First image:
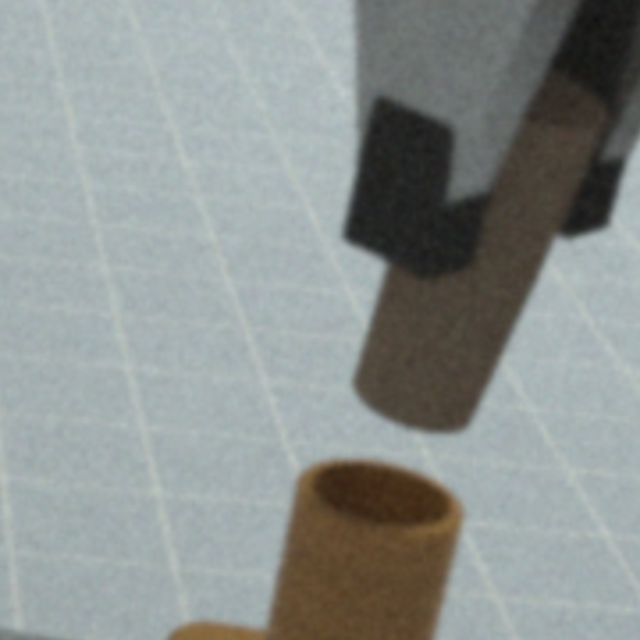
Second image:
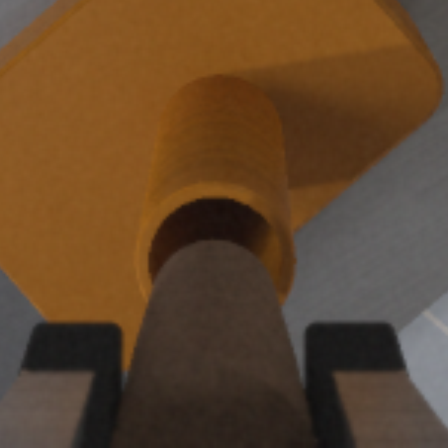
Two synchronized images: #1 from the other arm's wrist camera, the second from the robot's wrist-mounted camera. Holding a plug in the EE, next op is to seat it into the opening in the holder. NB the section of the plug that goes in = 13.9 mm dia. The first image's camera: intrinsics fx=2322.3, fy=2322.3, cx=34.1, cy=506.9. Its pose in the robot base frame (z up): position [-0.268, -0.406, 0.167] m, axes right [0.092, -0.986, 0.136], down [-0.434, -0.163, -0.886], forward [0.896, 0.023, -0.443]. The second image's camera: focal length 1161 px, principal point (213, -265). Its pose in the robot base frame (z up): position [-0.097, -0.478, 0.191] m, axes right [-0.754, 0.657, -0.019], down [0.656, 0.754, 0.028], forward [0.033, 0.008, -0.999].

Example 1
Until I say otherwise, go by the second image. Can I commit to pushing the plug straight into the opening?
Not yet. Tilt the plug's back end 9 degrees further from the camera, pivoting on its leading end. Move the plug 1.2 mm further from the camera. Then slide it straight in.
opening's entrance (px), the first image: (381, 494)
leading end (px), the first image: (412, 399)
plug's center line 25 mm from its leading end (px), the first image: (498, 170)
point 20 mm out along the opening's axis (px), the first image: (423, 308)
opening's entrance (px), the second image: (215, 263)
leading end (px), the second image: (213, 306)
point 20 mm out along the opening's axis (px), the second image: (211, 372)
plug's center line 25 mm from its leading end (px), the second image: (213, 427)
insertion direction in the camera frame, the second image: [0.02, -0.03, 1.00]
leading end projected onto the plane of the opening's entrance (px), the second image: (215, 252)
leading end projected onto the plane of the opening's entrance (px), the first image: (389, 499)
